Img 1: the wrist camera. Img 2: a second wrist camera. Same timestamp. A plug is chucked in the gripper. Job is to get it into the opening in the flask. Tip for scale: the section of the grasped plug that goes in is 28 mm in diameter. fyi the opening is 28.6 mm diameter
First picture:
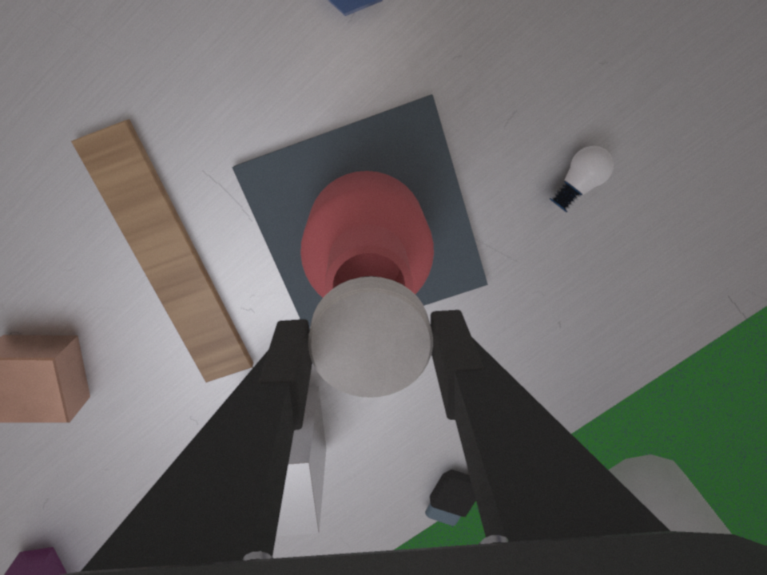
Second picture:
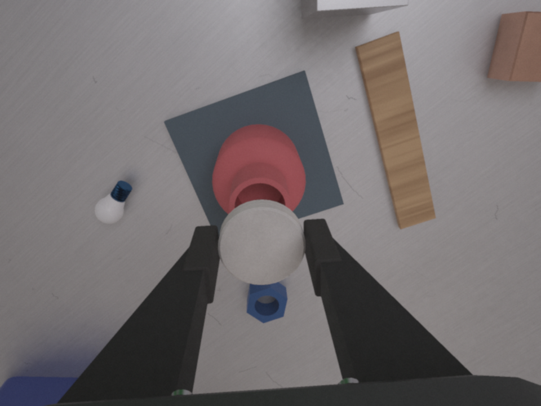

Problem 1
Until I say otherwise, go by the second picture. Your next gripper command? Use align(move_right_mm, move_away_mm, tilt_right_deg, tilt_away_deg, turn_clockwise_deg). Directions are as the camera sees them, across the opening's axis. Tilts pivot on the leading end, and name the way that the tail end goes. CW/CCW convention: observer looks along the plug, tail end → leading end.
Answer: align(0.0, 0.0, 0, 1, 0)
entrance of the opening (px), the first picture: (369, 287)
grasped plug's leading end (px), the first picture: (369, 307)
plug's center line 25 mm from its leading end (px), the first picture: (370, 340)
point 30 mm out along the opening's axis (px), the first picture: (370, 321)
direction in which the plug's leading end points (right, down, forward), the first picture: [-0.03, -0.39, 0.92]
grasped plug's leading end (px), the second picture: (260, 221)
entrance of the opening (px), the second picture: (260, 207)
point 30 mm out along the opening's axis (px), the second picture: (261, 231)
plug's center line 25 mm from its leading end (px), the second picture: (261, 244)
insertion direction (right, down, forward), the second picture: [-0.04, -0.38, 0.92]
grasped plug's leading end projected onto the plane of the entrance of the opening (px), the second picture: (260, 207)
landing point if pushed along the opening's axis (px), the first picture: (369, 287)
